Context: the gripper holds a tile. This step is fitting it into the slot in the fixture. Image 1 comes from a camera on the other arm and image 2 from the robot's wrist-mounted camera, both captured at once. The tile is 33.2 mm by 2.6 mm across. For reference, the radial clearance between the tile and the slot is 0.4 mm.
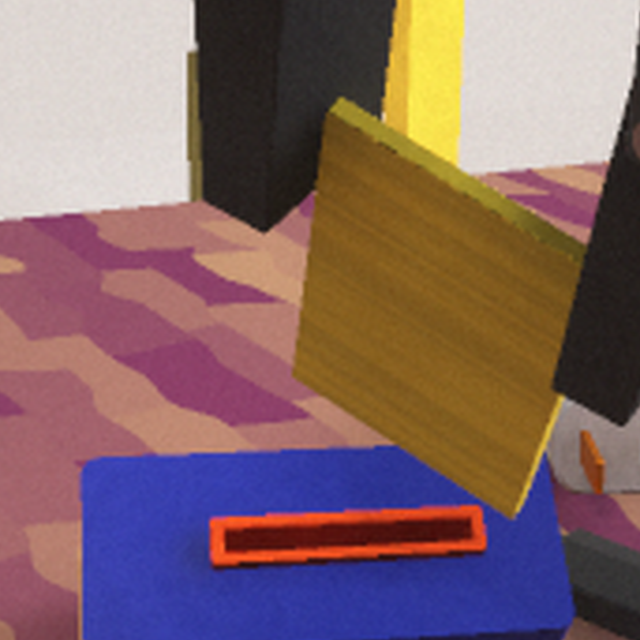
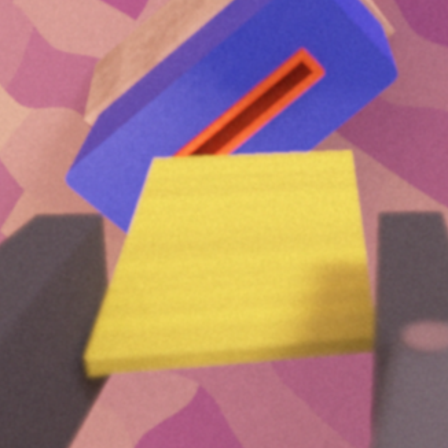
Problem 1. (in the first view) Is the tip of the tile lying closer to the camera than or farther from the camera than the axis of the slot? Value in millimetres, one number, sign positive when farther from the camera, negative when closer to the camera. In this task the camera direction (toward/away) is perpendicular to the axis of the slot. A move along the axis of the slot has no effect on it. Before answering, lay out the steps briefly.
The first view: leading end at (405, 441), slot at (350, 533)
The second view: leading end at (254, 160), slot at (243, 120)
Let g be the gap along the axis, d the offset away from the first view's camera, and s the offset to the right in the first view
s ≈ 4.2 mm
In the first view it looks 12.6 mm out along the axis: 0.46 g + 0.89 d - 0.02 s = 12.6
In the second view it looks 6.7 mm out along the axis: 0.4 g - 0.78 d - 0.48 s = 6.7
Solving: g = 24.7 mm, d = 1.5 mm
Answer: 1.5
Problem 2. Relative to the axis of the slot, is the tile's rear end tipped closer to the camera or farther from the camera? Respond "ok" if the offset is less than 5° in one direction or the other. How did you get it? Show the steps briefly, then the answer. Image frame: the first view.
Leading end at (405, 441)
50 mm back along its center line: (466, 193)
If it were straight, that would be at (470, 193)
The difference has a component of 1.2 px closer to the camera
At about 7.68 px/mm, that's 1.2 / 7.68 = 0.2 mm
Its rear end leans asin(0.2 / 50) = 0° that way
Answer: ok
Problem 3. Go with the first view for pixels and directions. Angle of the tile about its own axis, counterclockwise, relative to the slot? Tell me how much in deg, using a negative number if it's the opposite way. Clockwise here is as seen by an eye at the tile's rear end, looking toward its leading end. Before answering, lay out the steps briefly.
Across its leading end, its midline runs from (297, 370) to (517, 513)
Matched to the slot, that would run from (272, 446) to (535, 435)
So it's rolled about 41° clockwise
Answer: -41
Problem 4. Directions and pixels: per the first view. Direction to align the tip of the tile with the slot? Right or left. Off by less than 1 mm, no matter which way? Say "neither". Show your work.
Leading end at (405, 441), slot at (350, 533)
Gap along the axis ≈ 24.6 mm
Pushed straight in, it lands at (382, 531)
Its miss has a component of 30.7 px right
Scale that way ≈ 7.35 px/mm
Offset = 30.7 / 7.35 = 4.2 mm
Answer: Left
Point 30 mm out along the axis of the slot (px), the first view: (375, 421)
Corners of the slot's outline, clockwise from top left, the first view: (222, 528), (470, 516), (474, 538), (224, 551)
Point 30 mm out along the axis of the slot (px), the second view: (234, 191)
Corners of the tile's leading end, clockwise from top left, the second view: (154, 157), (351, 150), (351, 163), (155, 171)
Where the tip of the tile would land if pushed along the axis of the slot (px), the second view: (259, 106)
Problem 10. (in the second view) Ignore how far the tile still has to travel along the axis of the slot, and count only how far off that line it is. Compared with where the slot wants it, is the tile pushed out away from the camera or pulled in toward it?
Pulled in
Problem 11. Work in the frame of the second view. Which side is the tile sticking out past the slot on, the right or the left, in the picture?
right
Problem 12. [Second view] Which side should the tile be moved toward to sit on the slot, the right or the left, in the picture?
left
